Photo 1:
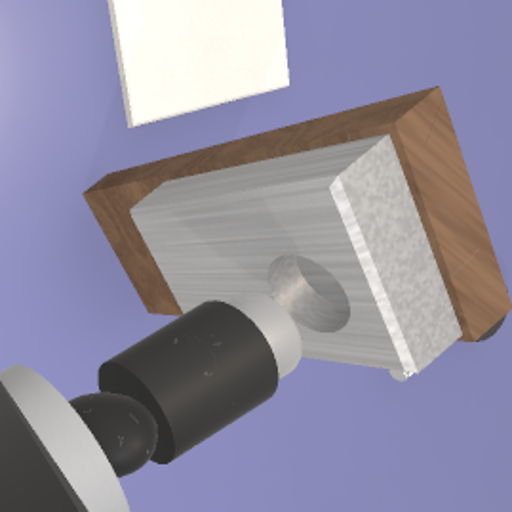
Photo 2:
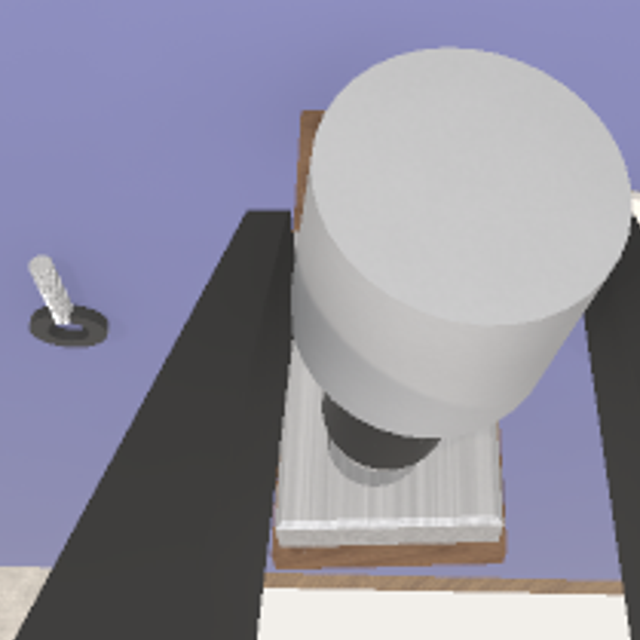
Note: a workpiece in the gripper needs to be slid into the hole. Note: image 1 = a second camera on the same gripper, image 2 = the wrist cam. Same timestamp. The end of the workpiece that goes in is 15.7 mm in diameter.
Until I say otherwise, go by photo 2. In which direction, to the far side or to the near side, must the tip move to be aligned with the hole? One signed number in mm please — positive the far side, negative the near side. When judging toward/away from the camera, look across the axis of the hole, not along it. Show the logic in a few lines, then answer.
Photo 2: tip at (379, 422), hole at (376, 436)
Photo 1: tip at (265, 331), hole at (306, 294)
Let g be the gap along the axis, d the offset away from photo 2's camera, and s the offset to the right in photo 2
s ≈ 0.6 mm
In photo 2 it looks 2.0 mm out along the axis: 0.33 g + 0.94 d = 2.0
In photo 1 it looks 8.2 mm out along the axis: 0.83 g + 0.49 d - 0.26 s = 8.2
Solving: g = 11.1 mm, d = -1.8 mm
Final answer: 1.8
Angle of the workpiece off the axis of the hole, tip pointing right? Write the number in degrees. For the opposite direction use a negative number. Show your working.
Tip at (379, 422)
50 mm back along its center line: (437, 272)
If it were straight, that would be at (374, 271)
The difference has a component of 63.2 px right
At about 8.46 px/mm, that's 63.2 / 8.46 = 7.5 mm
Its back end leans asin(7.5 / 50) = 9° that way, so its tip points left
Final answer: -9
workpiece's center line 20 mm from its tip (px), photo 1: (170, 391)
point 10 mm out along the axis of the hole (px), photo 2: (375, 414)
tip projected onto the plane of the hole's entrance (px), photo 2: (380, 446)
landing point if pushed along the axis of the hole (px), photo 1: (313, 291)
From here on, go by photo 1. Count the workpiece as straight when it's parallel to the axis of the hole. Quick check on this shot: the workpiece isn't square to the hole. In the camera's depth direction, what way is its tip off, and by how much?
Away from the camera, 4°
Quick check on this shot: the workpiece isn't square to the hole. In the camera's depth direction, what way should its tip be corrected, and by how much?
Toward the camera, 4°
